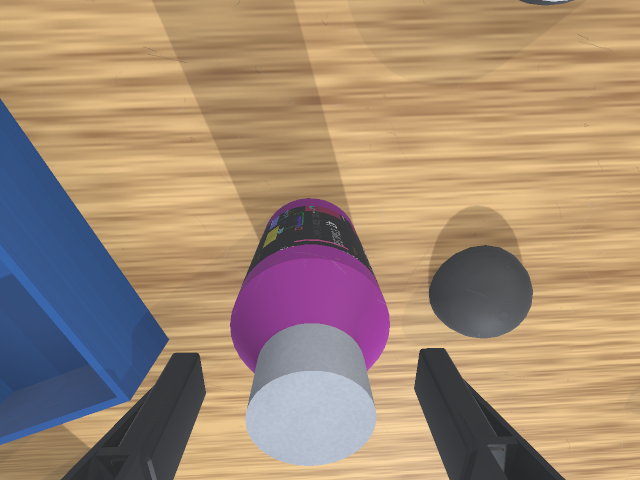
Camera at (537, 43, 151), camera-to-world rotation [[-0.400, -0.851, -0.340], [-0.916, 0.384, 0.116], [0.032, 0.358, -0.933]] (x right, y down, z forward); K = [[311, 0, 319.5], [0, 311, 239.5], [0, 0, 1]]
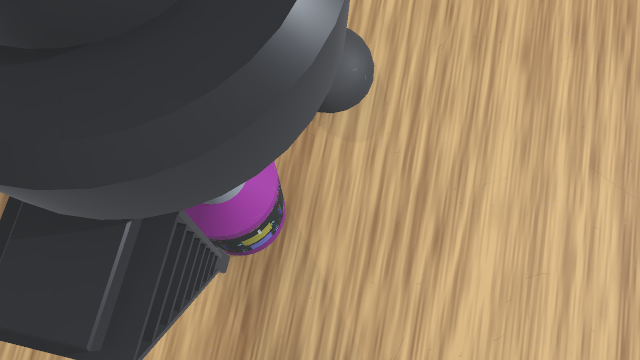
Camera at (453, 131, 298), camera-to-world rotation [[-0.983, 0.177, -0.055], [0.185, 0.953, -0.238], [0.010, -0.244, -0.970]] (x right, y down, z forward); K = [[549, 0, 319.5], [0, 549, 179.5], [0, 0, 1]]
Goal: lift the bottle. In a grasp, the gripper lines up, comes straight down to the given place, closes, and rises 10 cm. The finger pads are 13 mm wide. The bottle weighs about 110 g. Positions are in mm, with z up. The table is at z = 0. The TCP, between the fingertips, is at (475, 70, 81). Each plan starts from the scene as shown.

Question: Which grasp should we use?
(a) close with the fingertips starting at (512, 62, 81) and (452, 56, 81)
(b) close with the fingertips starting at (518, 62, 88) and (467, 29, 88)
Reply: (a)

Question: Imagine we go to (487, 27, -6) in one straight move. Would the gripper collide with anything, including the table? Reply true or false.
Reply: true

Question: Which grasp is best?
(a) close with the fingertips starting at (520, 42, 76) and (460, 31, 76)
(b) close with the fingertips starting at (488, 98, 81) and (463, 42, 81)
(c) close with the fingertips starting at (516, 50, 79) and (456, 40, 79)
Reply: (b)

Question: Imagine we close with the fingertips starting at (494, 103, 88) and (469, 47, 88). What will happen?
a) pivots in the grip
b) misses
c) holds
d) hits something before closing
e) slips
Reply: c

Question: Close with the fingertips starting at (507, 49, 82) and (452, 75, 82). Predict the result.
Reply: It's held firmly, and lifts cleanly.
